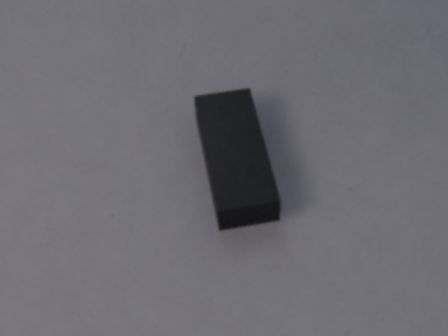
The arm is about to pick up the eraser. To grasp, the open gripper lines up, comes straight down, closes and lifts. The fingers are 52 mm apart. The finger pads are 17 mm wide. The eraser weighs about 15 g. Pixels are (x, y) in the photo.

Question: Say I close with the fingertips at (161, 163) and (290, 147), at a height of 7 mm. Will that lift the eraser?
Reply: Yes
